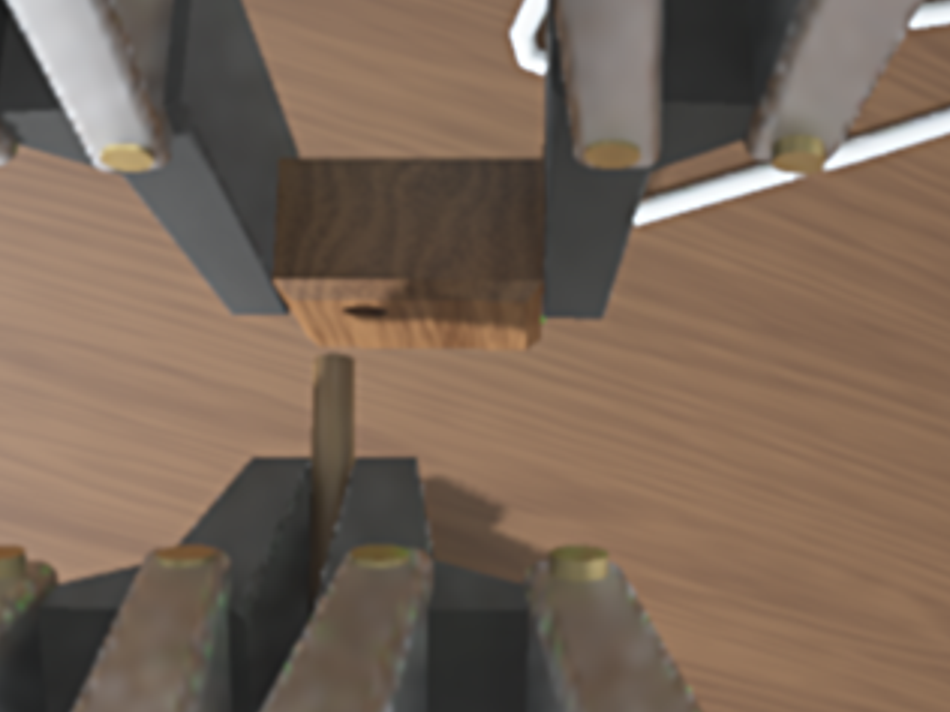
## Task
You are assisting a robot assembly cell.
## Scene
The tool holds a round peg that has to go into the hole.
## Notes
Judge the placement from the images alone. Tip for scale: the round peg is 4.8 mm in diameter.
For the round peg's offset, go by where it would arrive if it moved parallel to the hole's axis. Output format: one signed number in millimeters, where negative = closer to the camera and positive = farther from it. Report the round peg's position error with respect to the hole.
3.1

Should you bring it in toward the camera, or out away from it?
In toward the camera

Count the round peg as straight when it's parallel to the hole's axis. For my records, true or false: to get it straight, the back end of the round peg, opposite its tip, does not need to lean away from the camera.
False

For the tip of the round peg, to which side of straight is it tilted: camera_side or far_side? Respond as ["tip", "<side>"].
["tip", "far_side"]

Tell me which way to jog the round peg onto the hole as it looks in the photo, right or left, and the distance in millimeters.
Right, 3.3 millimeters

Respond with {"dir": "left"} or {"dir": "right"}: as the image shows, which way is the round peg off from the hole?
{"dir": "left"}

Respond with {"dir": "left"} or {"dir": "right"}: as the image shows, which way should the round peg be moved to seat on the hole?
{"dir": "right"}
